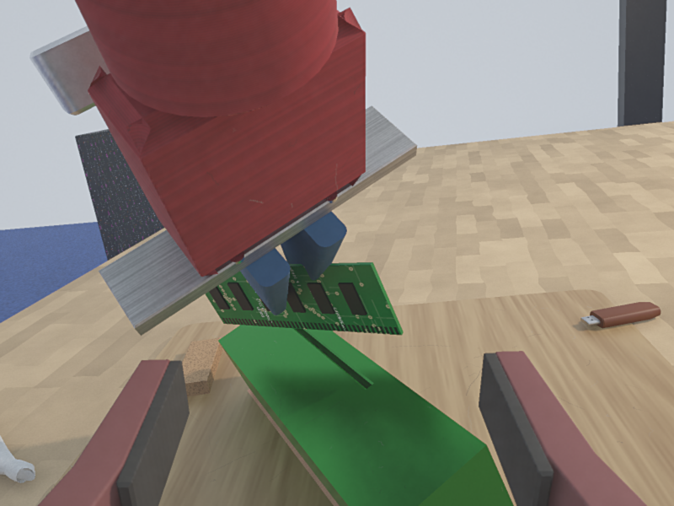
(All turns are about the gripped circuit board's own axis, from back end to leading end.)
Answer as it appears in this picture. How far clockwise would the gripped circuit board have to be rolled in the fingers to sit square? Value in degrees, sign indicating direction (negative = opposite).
+29
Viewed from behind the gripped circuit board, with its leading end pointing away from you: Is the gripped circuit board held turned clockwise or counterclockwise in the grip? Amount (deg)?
counterclockwise, 29°
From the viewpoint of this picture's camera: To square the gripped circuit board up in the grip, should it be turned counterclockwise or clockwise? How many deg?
clockwise, 29°
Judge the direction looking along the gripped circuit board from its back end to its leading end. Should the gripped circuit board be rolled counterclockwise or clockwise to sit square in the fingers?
clockwise
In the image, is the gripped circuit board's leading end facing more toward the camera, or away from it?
away
